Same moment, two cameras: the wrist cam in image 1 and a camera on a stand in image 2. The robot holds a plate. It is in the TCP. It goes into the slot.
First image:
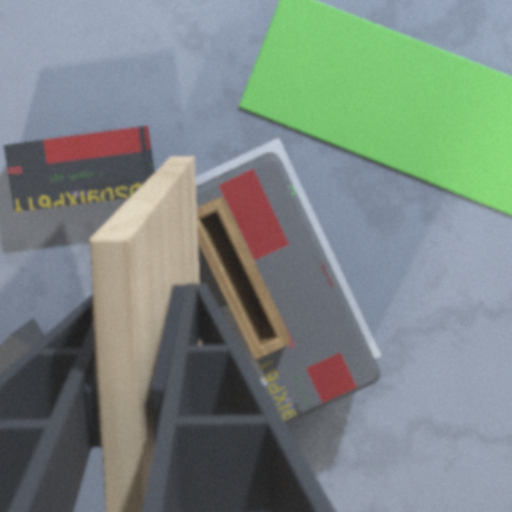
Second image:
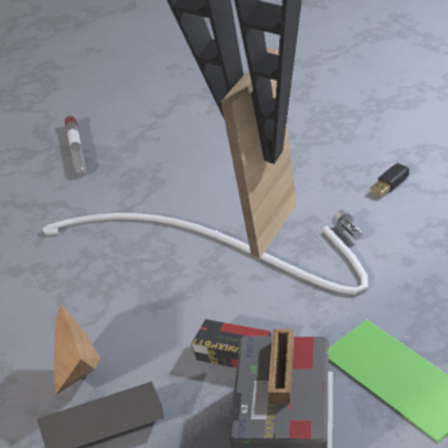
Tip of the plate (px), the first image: (186, 251)
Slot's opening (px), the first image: (238, 279)
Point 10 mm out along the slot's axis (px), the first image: (237, 284)
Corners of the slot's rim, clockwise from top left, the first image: (198, 219), (216, 211), (277, 338), (259, 346)
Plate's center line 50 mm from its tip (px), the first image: (157, 316)
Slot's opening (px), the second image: (281, 359)
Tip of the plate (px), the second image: (274, 230)
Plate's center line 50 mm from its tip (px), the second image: (261, 149)
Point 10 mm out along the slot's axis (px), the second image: (280, 347)
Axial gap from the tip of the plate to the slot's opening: 0.0771 m
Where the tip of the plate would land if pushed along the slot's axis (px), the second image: (281, 333)
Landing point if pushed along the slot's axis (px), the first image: (206, 218)
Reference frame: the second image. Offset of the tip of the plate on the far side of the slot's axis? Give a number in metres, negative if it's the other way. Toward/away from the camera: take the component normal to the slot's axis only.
0.0210
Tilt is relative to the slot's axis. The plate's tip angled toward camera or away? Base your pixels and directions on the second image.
away
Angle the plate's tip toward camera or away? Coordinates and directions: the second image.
toward
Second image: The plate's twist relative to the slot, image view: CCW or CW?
CW
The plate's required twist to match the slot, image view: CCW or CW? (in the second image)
CCW
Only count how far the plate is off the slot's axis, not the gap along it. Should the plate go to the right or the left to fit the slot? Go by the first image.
It should go to the right.
